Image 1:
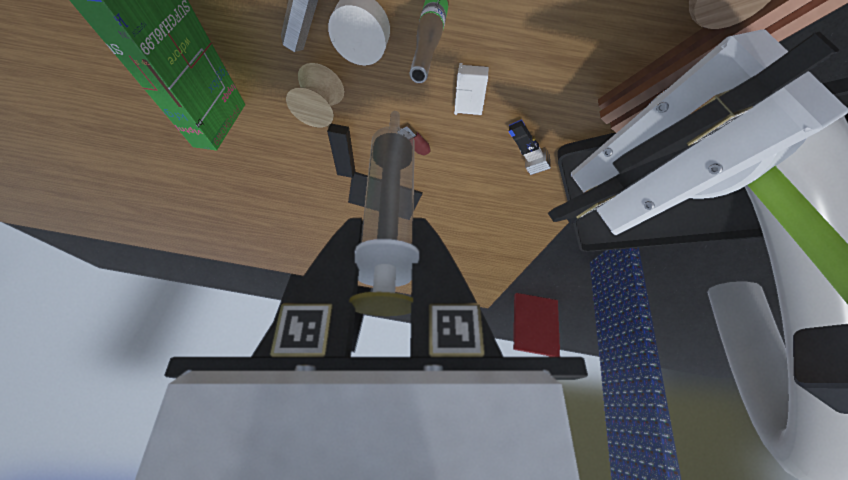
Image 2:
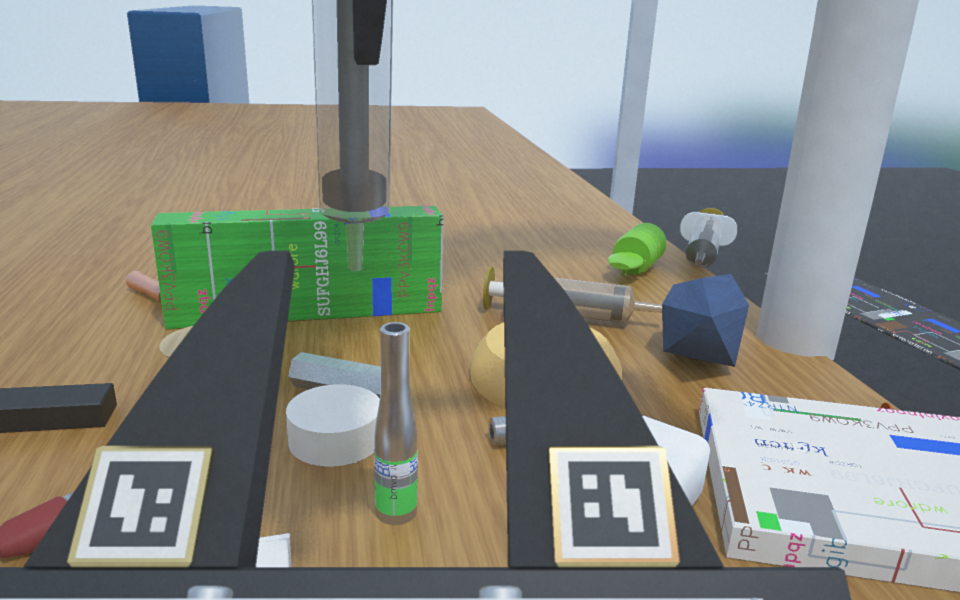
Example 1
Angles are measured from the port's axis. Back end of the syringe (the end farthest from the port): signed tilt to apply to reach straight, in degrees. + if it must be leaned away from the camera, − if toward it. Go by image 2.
9°
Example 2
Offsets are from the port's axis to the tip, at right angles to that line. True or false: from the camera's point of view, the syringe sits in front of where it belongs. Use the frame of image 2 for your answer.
False
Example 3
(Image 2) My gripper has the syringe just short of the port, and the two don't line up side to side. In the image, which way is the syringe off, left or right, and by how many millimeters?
Left, 11.8 mm
